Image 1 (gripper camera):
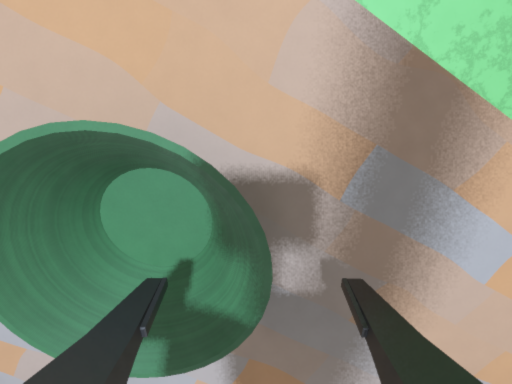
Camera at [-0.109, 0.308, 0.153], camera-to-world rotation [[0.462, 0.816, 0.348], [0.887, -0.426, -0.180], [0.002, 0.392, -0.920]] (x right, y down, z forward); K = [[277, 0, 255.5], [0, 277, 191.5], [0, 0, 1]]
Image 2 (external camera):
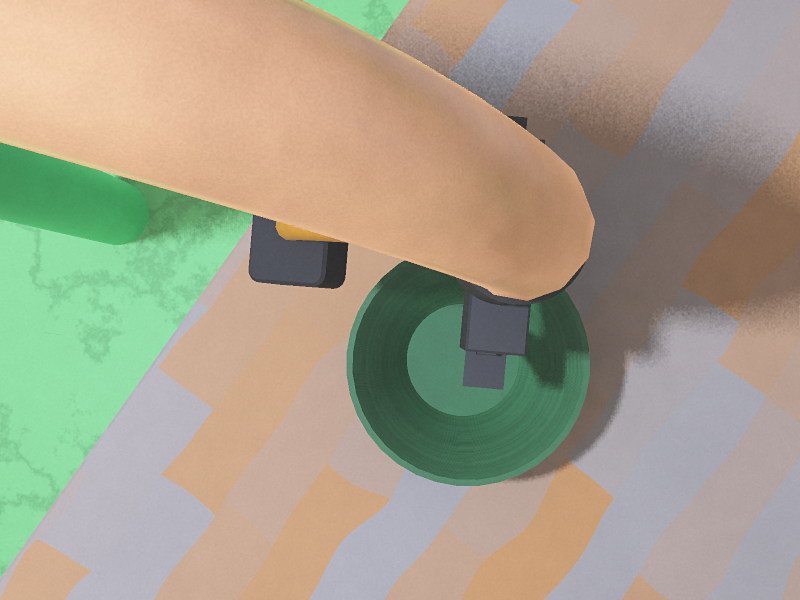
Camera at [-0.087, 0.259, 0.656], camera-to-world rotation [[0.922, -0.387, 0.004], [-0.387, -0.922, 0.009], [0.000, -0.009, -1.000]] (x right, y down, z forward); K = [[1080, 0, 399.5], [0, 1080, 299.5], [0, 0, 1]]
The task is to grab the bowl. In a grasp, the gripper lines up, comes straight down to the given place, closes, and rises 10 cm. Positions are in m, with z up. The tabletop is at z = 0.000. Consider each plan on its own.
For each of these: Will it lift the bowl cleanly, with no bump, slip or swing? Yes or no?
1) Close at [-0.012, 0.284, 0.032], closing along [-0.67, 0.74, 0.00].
No
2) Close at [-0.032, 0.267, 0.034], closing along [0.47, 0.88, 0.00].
No
